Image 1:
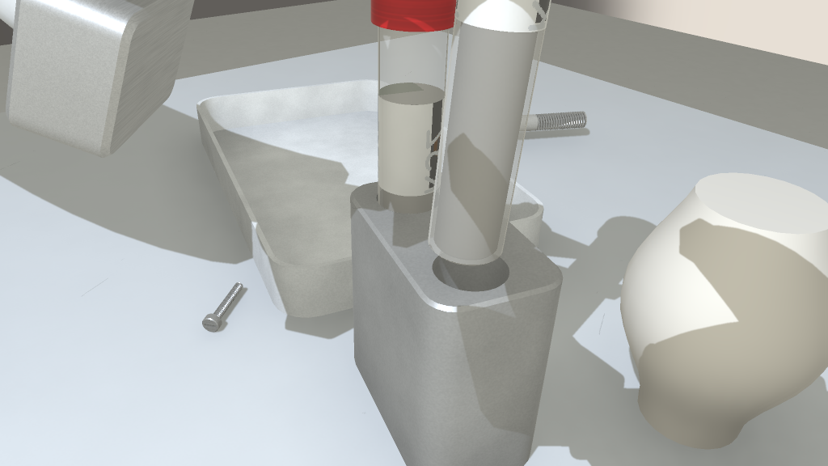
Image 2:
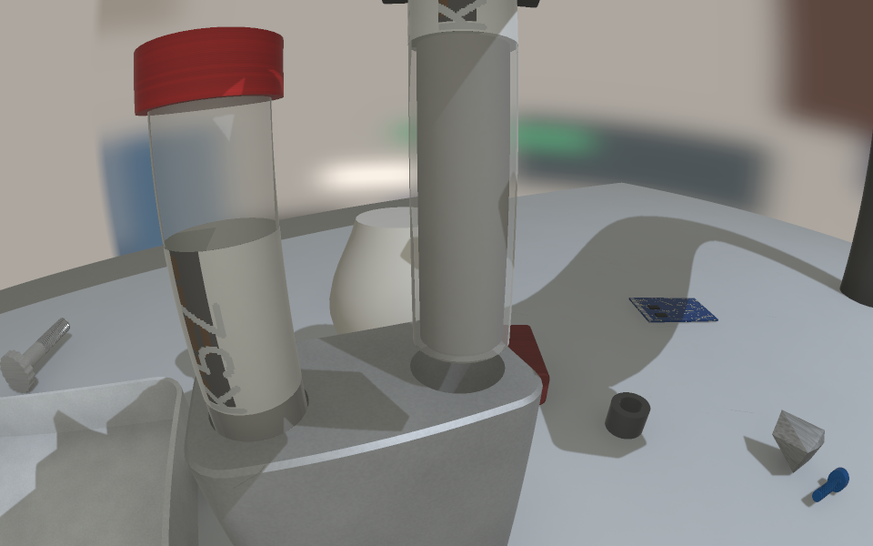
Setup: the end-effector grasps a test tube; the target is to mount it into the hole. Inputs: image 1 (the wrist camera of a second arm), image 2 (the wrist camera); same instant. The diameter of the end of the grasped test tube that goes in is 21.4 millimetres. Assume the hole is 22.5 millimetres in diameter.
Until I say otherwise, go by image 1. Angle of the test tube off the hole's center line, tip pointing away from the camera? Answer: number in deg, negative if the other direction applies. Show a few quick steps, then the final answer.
Tip at (464, 246)
50 mm back along its center line: (492, 73)
If it were straight, that would be at (479, 73)
The difference has a component of 1.2 px away from the camera
At about 1.23 px/mm, that's 1.2 / 1.23 = 1.0 mm
Its rear end leans asin(1.0 / 50) = 1° that way, so its tip points towards the camera
Final answer: -1
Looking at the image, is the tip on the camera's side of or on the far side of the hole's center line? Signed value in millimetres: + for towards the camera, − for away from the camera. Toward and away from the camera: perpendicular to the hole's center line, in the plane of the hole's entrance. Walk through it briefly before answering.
Image 1: tip at (464, 246), hole at (470, 268)
Image 2: tip at (461, 341), hole at (457, 364)
Let g be the gap along the axis, d the offset away from image 1's camera, and s the offset to the right in image 1
s ≈ -2.2 mm
In image 1 it looks 6.0 mm out along the axis: 0.83 g + 0.56 d = 6.0
In image 2 it looks 0.6 mm across the axis (right is positive): -1.0 d + 0.05 s = 0.6
Solving: g = 7.7 mm, d = -0.7 mm
Final answer: 0.7
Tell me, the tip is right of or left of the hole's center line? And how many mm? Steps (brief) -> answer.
Tip at (464, 246), hole at (470, 268)
Gap along the axis ≈ 7.7 mm
Pushed straight in, it lands at (463, 269)
Its miss has a component of 7.7 px left
Scale that way ≈ 3.45 px/mm
Offset = 7.7 / 3.45 = 2.2 mm
Final answer: left, 2.2 mm
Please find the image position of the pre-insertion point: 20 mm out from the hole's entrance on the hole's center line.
(476, 208)
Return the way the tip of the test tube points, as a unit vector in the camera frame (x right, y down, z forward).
[-0.09, 0.85, 0.51]
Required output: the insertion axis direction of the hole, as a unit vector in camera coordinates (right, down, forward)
[-0.03, 0.85, 0.52]
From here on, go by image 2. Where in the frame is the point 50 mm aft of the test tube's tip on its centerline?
(463, 106)
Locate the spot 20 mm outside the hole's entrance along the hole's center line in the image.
(460, 286)
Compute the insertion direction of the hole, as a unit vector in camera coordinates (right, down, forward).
[-0.01, 0.93, 0.37]
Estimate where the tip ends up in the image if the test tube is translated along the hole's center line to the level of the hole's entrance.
(459, 370)
